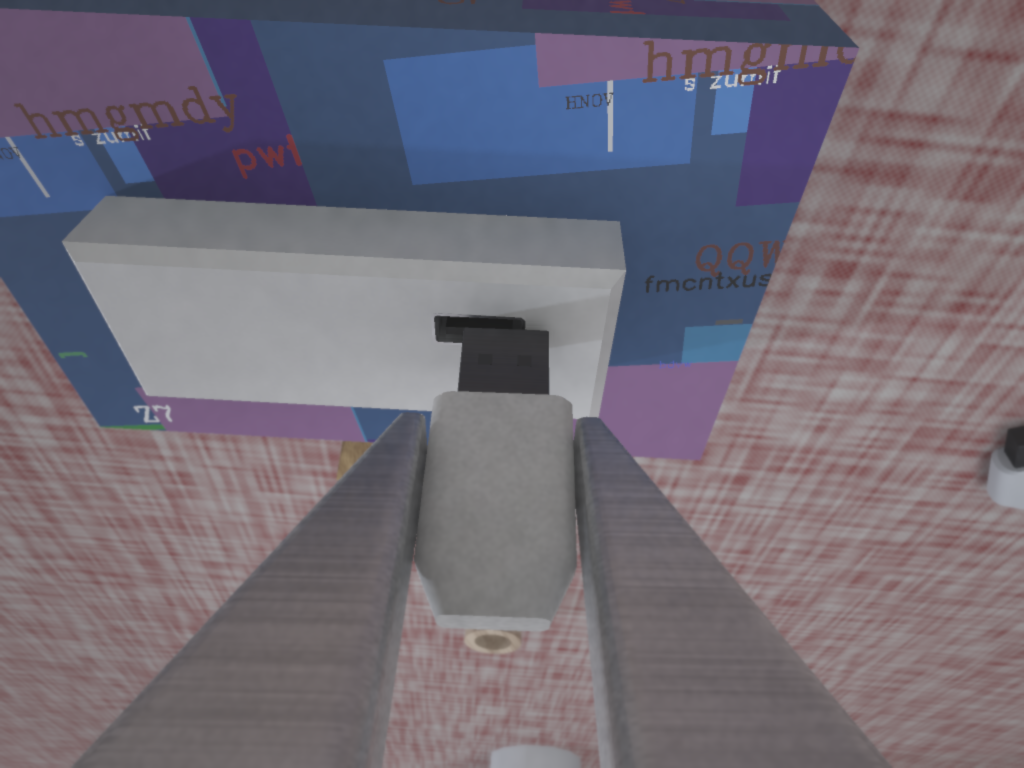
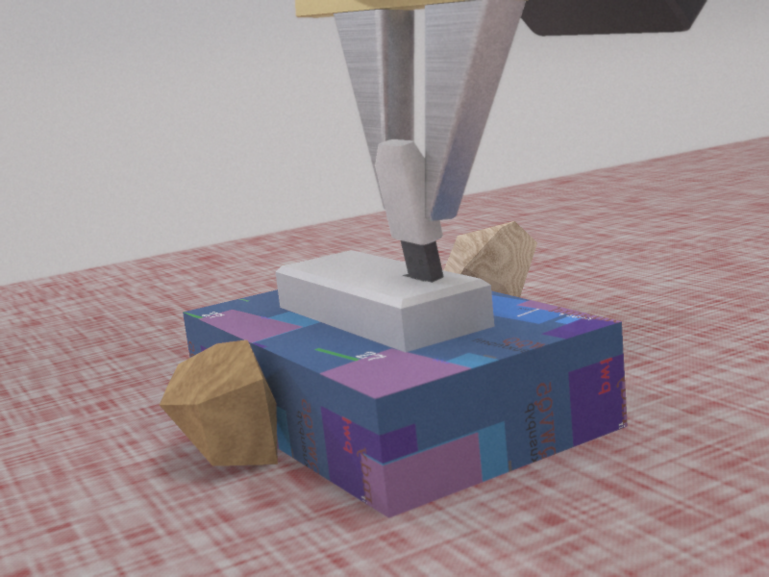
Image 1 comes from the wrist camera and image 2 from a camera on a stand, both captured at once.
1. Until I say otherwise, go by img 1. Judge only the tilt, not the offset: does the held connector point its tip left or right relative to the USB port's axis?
left

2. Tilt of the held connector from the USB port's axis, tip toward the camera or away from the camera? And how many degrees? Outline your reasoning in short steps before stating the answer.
Tip at (506, 338)
30 mm back along its center line: (496, 538)
If it were straight, that would be at (491, 519)
The difference has a component of 21.3 px away from the camera
At about 4.77 px/mm, that's 21.3 / 4.77 = 4.5 mm
Its back end leans asin(4.5 / 30) = 9° that way, so its tip points toward the camera
=> toward, 9 degrees

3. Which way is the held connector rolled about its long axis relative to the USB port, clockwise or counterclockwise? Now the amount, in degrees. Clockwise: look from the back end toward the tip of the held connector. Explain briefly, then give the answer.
Across its tip, its midline runs from (464, 336) to (548, 339)
Matched to the USB port, that would run from (464, 336) to (548, 339)
So it's rolled about 0°
=> 0 degrees

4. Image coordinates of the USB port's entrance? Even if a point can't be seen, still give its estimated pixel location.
(478, 330)

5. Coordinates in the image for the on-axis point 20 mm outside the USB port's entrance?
(464, 439)

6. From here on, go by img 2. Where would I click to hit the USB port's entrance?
(420, 276)

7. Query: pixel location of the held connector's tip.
(426, 277)

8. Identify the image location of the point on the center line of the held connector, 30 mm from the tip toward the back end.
(403, 176)

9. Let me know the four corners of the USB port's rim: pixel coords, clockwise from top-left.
(401, 275), (415, 272), (439, 277), (425, 281)

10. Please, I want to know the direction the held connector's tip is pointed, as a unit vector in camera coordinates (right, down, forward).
[0.22, 0.92, 0.32]

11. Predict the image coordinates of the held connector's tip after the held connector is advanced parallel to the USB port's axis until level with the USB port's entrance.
(426, 278)

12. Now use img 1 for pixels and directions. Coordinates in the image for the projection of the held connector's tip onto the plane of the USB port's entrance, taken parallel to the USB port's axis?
(506, 335)
